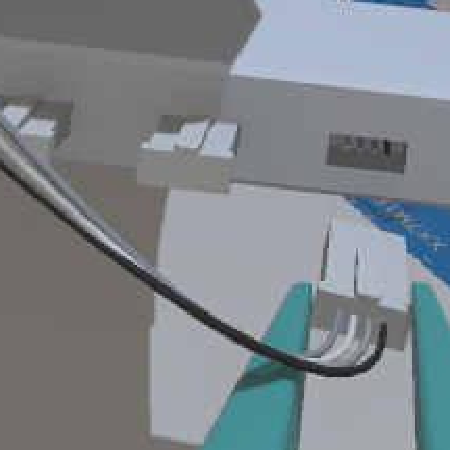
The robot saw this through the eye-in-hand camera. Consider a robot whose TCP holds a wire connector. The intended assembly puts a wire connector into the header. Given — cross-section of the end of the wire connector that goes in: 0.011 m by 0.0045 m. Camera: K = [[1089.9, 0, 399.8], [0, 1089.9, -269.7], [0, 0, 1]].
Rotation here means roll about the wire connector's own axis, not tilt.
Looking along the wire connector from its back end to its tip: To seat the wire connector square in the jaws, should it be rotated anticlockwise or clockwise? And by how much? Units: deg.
15.3° anticlockwise
